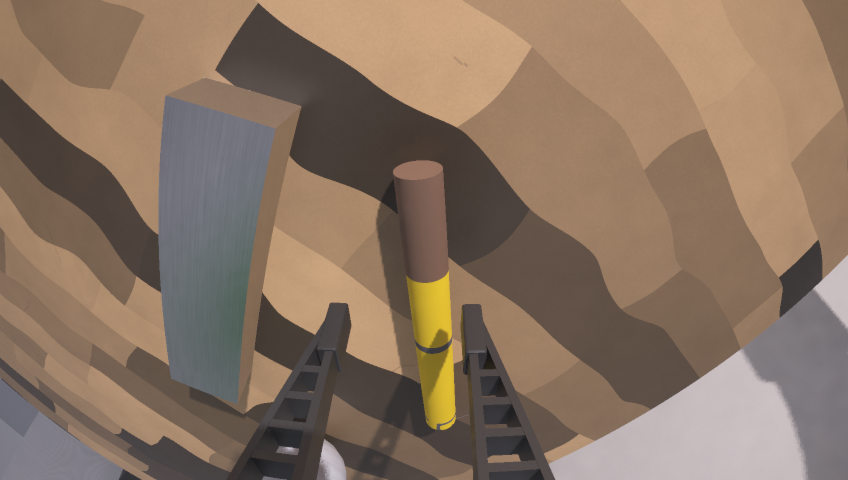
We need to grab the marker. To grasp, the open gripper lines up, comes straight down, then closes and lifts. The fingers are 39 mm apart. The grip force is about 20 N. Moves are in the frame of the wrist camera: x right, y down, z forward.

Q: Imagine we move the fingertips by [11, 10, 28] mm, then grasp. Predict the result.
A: It's held firmly, and lifts cleanly.
